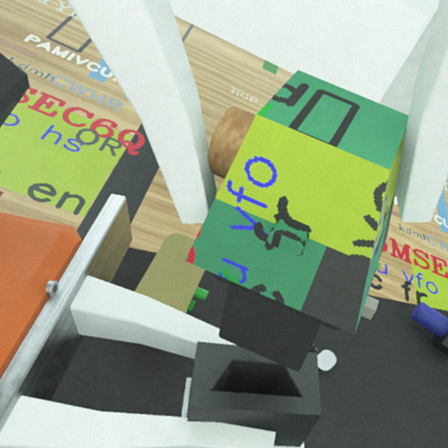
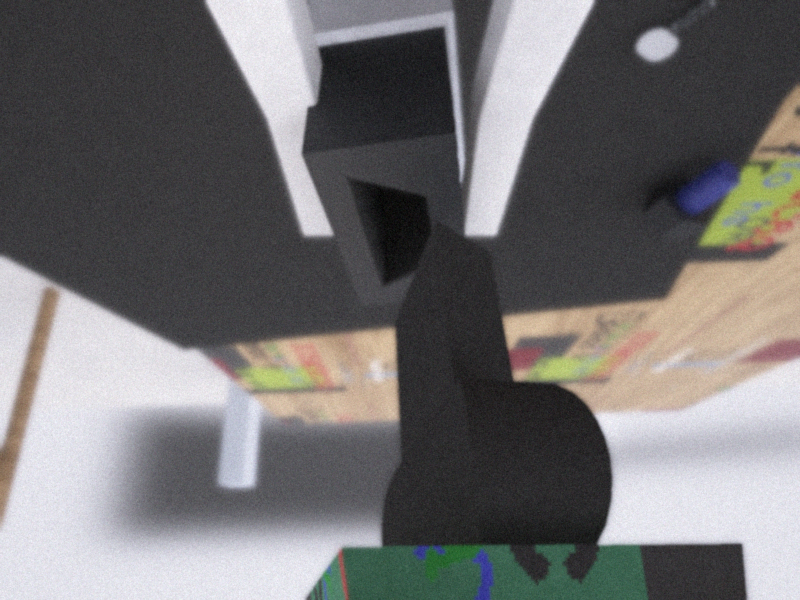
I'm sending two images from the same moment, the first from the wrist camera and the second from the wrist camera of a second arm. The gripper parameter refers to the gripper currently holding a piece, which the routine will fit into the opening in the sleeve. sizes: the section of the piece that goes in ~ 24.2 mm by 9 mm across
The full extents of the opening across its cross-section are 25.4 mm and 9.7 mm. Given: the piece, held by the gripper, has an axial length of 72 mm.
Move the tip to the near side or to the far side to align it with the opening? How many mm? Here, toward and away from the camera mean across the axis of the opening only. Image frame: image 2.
0.6 mm to the far side
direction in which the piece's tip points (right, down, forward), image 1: [-0.25, 0.66, 0.71]

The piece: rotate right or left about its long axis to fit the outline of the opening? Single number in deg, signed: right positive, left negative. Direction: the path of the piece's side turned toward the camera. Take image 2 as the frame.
-22

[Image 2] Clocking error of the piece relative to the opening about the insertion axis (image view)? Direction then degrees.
CW 22 deg
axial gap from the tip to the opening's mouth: 8.8 mm
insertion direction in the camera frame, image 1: [-0.25, 0.63, 0.73]
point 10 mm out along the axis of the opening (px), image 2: (400, 289)
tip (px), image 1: (264, 343)
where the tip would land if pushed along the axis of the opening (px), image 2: (439, 231)
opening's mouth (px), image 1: (258, 377)
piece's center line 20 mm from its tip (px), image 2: (457, 408)
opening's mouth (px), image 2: (399, 236)
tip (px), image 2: (442, 278)

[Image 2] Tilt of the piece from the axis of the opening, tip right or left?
left

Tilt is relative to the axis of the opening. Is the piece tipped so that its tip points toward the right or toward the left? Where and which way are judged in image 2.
Its tip points toward the left.
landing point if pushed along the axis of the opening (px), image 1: (258, 358)
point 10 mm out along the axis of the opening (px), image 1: (264, 360)
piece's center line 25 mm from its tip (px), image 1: (283, 286)

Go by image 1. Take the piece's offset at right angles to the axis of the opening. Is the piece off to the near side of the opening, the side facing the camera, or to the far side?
far

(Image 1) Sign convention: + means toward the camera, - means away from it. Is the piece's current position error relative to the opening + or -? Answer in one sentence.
The error is -.

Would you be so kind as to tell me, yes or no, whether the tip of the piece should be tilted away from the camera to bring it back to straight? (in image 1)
Yes

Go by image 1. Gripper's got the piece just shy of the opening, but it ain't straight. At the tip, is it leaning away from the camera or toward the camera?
Toward
